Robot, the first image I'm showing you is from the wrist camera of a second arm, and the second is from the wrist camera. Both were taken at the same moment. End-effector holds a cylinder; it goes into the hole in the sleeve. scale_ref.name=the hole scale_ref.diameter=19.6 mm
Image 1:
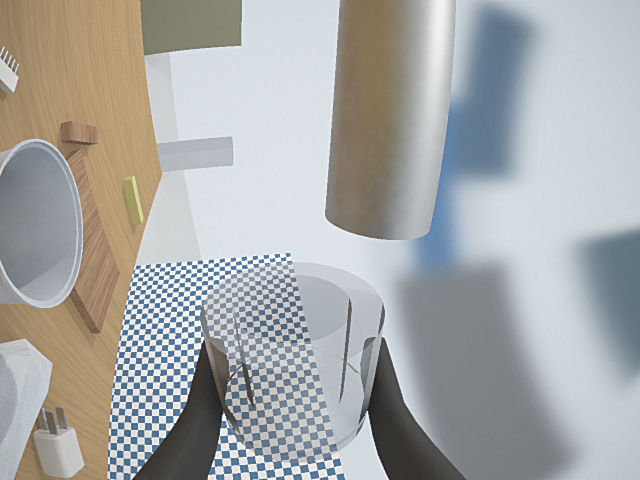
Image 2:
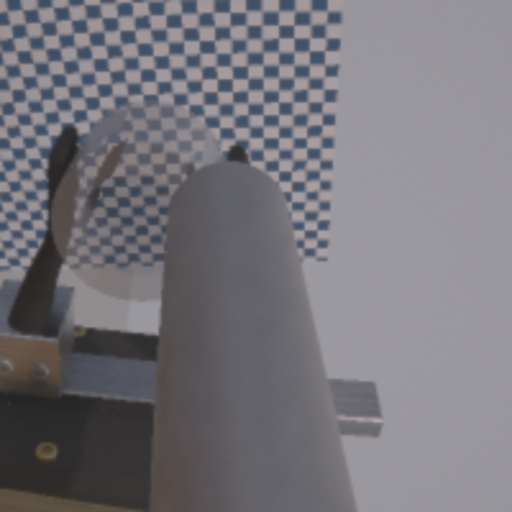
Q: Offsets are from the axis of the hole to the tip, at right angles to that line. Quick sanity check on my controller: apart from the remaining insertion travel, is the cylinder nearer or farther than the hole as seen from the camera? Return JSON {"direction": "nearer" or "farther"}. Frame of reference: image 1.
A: {"direction": "farther"}
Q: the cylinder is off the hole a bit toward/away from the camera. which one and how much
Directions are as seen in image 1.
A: away, 10.9 mm
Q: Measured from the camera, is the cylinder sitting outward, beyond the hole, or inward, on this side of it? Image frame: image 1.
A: Outward
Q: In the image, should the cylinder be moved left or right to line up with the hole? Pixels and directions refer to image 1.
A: Left
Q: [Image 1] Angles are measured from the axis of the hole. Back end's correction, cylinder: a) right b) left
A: b
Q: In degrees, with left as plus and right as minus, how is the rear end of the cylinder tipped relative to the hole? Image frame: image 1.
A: -3°
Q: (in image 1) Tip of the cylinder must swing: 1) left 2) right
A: 2
